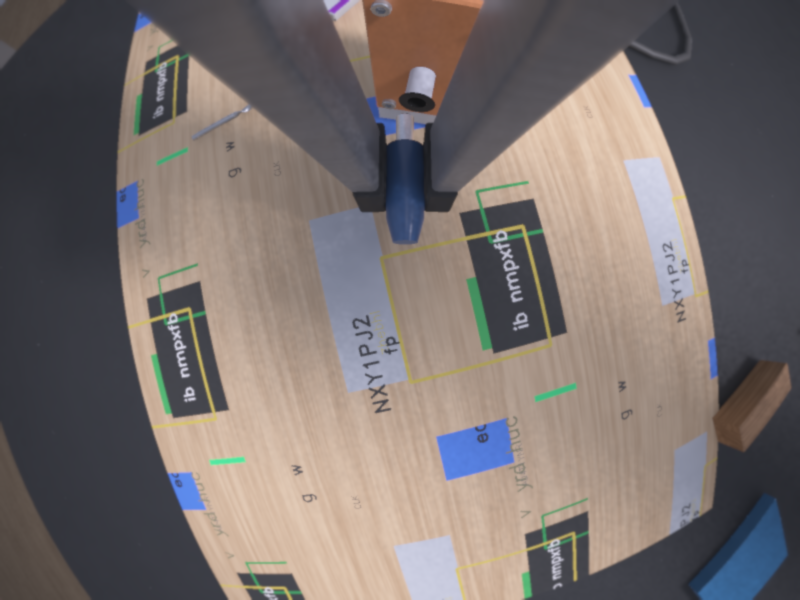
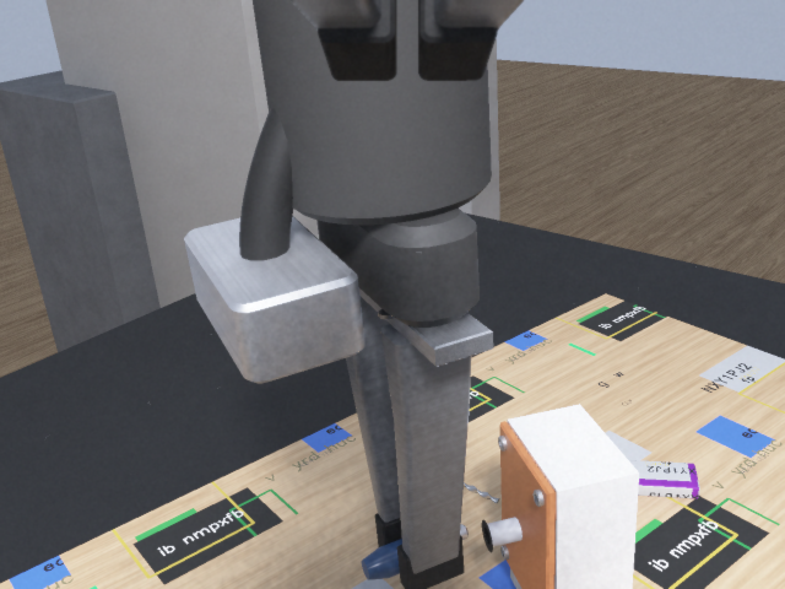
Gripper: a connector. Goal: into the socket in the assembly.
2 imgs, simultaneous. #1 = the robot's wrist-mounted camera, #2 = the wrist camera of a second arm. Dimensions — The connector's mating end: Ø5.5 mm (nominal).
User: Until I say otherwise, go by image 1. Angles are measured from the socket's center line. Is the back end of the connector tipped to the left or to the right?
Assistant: right
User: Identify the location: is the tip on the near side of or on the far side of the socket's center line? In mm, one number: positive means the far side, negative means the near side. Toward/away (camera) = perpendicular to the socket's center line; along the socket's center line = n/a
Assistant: -2.2
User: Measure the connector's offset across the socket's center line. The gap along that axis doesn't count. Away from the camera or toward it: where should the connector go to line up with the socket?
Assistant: Away from it
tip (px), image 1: (404, 115)
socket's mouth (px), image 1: (416, 102)
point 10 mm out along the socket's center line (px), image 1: (411, 128)
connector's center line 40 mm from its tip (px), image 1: (405, 241)
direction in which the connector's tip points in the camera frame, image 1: [0.00, -1.00, 0.01]
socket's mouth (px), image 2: (487, 536)
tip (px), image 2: (465, 530)
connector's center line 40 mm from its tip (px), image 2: (366, 569)
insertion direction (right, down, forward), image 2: [0.97, -0.17, 0.20]
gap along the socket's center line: 7.3 mm
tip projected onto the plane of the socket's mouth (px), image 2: (484, 526)
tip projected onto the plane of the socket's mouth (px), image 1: (408, 97)
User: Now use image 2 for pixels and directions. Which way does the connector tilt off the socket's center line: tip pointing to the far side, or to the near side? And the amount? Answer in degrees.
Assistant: far side, 7°
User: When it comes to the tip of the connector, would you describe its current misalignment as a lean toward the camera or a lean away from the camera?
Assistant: Away
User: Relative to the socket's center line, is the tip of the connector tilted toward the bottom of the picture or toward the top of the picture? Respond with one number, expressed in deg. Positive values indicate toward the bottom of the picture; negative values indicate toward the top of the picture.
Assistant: -7
